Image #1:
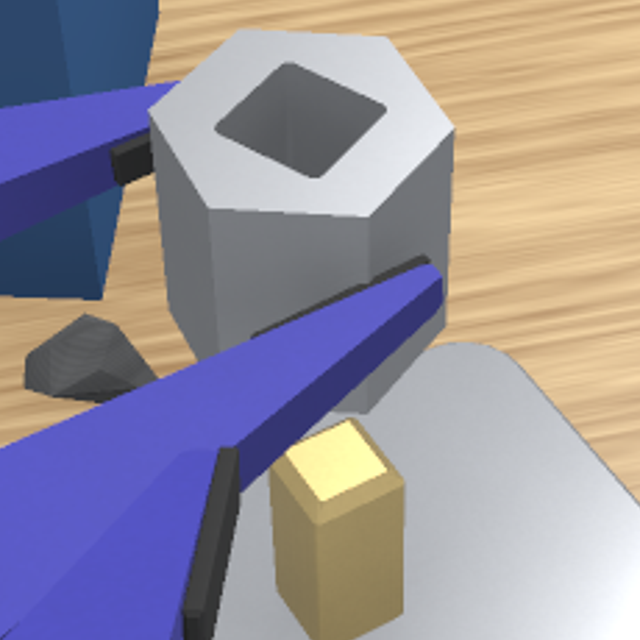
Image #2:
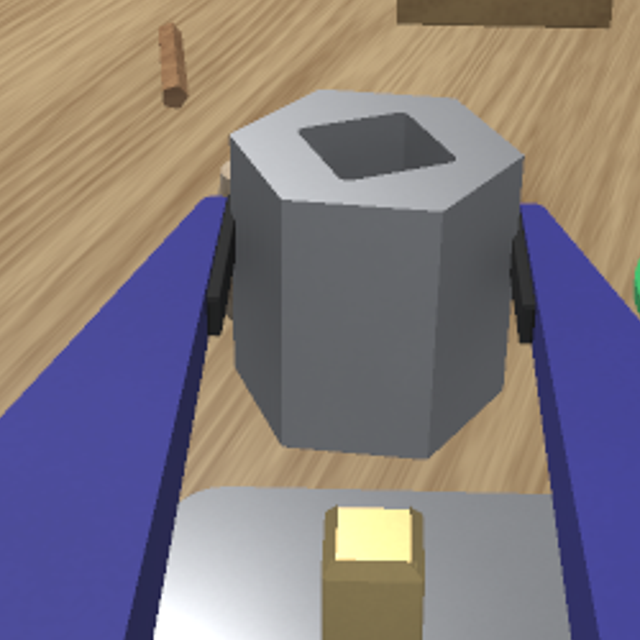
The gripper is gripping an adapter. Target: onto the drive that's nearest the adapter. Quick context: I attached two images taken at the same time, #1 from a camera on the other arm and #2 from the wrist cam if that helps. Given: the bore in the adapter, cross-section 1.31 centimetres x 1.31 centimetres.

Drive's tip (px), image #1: (335, 460)
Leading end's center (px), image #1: (307, 320)
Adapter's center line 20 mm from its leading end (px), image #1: (303, 190)
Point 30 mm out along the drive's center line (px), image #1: (329, 288)
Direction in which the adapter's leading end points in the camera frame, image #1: [-0.03, 0.65, 0.76]
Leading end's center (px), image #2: (367, 380)
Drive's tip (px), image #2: (373, 533)
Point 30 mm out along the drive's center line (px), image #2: (378, 333)
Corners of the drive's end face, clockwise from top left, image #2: (333, 504), (415, 506), (416, 565), (330, 563)
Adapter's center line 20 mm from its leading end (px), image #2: (372, 228)
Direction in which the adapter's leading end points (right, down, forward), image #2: [-0.03, 0.90, 0.44]
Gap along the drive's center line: 25 mm
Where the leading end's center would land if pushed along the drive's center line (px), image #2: (364, 547)
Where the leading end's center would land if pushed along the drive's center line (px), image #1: (313, 462)
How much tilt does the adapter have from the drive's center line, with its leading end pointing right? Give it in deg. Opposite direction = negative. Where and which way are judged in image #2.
-1
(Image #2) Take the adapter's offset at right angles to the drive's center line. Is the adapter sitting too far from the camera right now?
No
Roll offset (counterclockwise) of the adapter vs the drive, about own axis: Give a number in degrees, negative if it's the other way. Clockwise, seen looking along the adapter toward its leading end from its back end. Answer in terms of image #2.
25
